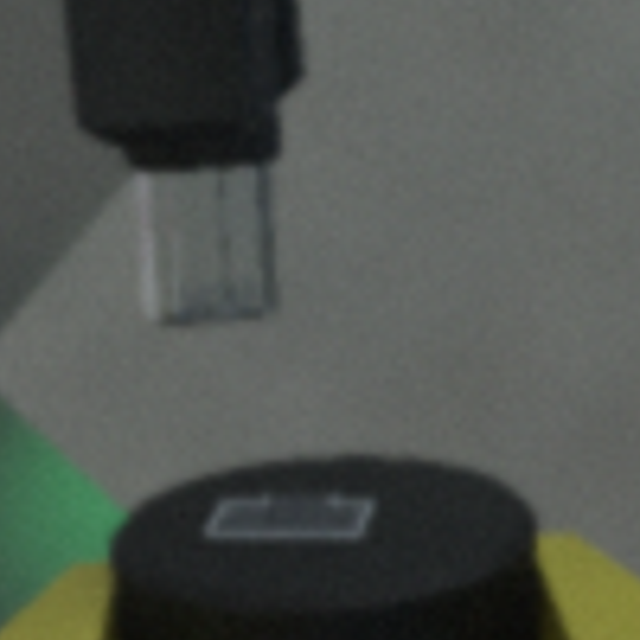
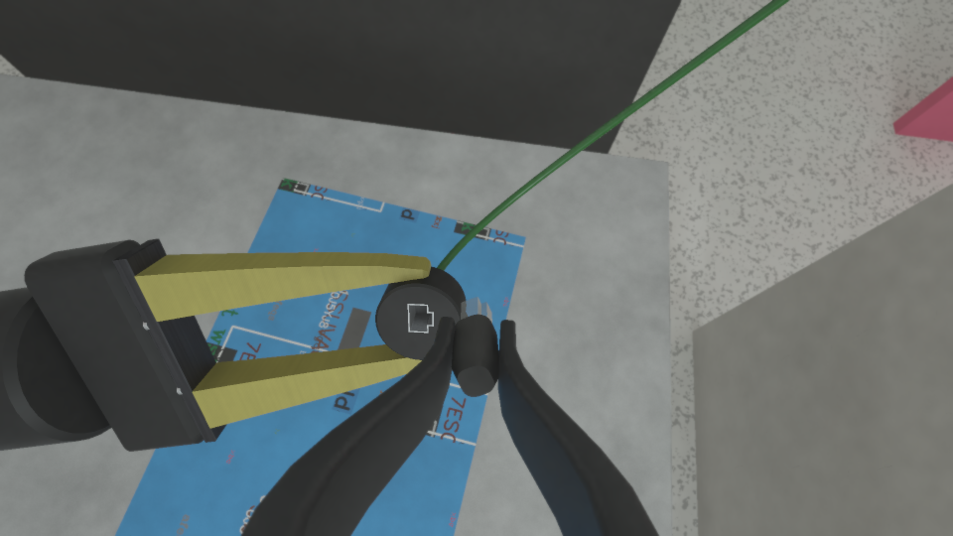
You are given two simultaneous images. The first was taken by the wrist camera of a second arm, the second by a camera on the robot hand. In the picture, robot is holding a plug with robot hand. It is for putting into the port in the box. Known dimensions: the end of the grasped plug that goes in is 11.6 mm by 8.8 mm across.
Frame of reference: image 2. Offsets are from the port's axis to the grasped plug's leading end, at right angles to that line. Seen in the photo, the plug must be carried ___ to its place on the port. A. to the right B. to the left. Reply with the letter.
B

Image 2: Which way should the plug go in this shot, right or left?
It should go left.

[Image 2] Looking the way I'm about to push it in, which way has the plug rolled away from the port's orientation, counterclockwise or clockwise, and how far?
Counterclockwise, 24°.

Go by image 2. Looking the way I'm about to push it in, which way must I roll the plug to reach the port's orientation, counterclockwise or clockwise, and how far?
Clockwise, 24°.

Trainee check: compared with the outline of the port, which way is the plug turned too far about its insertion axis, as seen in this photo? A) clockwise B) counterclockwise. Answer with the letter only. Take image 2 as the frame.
B

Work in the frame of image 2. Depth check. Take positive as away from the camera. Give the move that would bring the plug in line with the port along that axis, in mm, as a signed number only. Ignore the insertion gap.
+15.5

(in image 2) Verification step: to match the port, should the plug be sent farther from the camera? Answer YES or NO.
YES

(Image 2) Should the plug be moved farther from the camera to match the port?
Yes

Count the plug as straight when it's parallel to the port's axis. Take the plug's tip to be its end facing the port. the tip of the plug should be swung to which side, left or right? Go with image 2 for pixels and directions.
right

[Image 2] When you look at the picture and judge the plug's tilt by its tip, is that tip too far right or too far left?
The tip is too far left.

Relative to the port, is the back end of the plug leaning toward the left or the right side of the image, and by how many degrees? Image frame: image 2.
Toward the right side, 3 degrees
